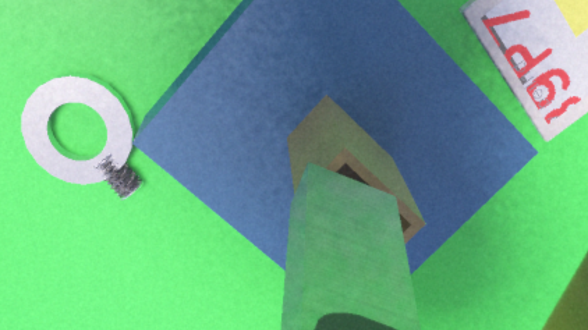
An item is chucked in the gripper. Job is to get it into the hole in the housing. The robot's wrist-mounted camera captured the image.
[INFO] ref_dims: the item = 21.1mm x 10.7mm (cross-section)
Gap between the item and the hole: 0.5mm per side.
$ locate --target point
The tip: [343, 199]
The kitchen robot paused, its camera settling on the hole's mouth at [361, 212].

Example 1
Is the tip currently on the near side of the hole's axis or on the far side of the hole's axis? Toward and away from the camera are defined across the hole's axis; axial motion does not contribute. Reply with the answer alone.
Near side
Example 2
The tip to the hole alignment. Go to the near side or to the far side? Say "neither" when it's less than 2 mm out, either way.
Far side
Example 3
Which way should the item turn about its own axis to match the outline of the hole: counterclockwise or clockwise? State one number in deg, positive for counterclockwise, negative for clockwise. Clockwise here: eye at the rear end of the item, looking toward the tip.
-22
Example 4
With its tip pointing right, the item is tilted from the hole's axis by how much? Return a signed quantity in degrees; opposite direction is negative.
5
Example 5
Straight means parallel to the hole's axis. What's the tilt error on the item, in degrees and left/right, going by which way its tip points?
5° right
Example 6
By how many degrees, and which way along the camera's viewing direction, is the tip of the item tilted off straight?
2° toward the camera
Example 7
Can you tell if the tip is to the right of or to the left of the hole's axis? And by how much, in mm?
3.2 mm left
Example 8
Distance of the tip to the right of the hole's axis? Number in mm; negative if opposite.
-3.2
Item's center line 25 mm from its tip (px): [345, 247]
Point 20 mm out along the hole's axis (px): [371, 243]
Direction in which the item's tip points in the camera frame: [-0.02, -0.54, 0.84]
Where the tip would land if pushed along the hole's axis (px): [340, 190]
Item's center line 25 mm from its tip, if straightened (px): [354, 239]
